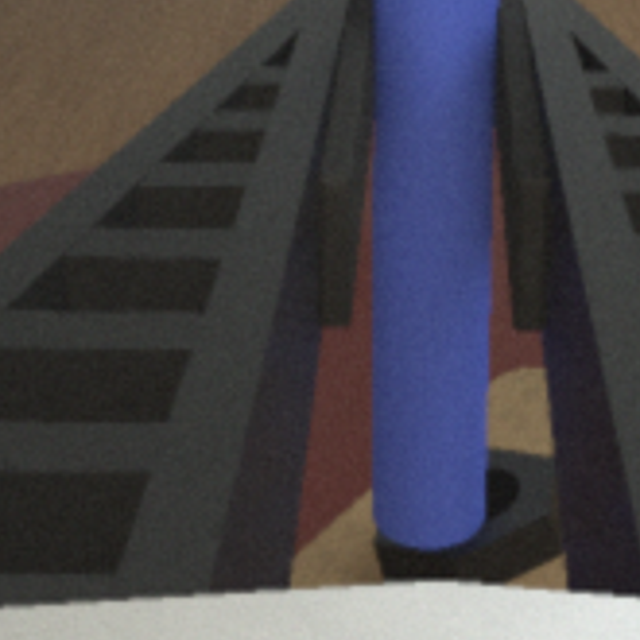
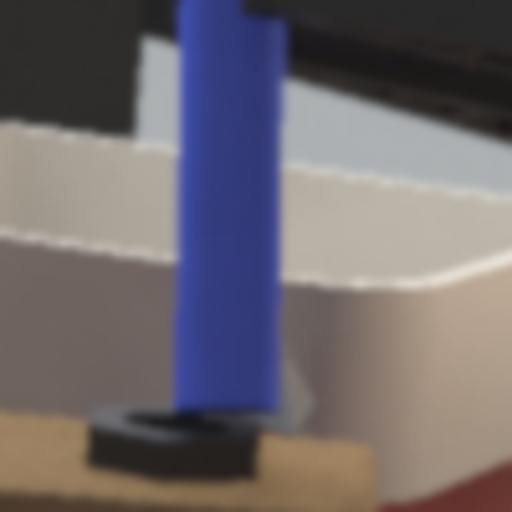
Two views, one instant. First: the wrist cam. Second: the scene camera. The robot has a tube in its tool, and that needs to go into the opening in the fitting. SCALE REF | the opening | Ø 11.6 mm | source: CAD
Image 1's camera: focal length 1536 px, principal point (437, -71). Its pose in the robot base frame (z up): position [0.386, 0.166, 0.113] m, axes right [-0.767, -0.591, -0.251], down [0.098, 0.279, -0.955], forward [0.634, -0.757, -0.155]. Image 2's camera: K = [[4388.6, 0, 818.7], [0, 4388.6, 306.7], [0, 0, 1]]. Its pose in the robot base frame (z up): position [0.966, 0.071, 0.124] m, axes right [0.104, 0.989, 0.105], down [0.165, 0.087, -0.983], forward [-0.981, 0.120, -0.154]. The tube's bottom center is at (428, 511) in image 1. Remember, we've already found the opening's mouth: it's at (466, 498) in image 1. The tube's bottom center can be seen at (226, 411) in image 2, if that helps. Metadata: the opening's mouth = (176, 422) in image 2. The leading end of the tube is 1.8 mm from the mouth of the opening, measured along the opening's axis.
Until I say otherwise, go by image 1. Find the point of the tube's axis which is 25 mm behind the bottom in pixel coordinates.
(431, 289)

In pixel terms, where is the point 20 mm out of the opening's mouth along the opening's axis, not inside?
(417, 322)

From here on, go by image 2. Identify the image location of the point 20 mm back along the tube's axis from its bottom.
(229, 229)

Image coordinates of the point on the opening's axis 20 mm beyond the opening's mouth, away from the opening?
(191, 241)

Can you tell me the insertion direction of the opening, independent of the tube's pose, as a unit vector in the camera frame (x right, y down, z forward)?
[-0.10, 0.98, 0.15]

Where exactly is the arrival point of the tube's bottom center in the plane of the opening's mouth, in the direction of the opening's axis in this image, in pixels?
(224, 426)

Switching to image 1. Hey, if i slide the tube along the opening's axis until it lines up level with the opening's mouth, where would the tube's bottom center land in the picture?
(433, 527)

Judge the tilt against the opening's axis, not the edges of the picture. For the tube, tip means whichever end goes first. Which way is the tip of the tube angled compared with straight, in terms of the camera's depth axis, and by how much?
Away from the camera, 9°

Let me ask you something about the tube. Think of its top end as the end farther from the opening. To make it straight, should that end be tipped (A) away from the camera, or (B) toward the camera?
A

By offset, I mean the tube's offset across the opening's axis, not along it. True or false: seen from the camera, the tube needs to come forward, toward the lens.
False

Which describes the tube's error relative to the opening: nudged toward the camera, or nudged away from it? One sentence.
It's nudged toward the camera.

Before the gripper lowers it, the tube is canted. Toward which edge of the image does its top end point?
Right

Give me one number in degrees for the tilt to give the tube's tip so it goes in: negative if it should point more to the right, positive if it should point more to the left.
-14°

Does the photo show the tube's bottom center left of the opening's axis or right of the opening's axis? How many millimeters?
4.1 mm left

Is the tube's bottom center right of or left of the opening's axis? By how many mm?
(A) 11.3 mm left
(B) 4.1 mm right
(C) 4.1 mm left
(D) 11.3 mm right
C
